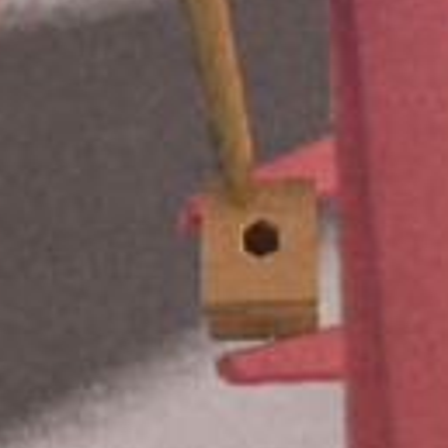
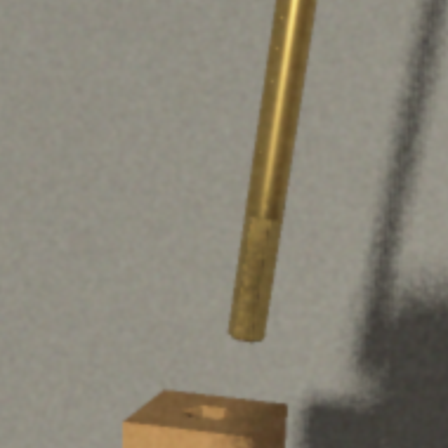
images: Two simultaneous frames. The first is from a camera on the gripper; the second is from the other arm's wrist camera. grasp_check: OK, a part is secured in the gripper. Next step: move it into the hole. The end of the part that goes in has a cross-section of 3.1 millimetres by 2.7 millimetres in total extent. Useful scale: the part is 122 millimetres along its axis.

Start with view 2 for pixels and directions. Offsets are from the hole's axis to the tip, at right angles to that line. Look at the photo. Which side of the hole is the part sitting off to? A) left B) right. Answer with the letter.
B
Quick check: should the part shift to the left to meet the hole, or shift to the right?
It should shift to the left.
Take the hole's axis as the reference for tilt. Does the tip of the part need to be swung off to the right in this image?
Yes.
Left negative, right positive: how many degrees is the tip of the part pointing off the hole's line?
-6°
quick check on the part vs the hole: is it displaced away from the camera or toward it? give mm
away from the camera, 0.7 mm
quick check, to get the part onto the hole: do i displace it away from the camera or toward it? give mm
toward the camera, 0.7 mm
